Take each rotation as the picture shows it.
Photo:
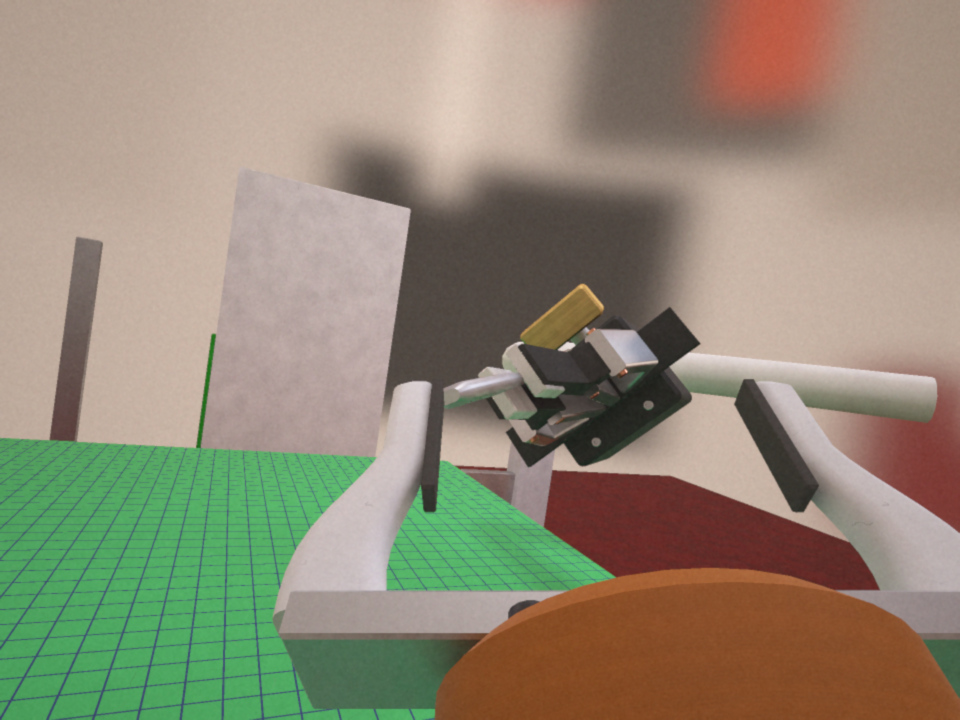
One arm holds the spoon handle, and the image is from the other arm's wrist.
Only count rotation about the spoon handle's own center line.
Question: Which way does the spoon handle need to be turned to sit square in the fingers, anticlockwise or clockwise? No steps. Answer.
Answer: anticlockwise
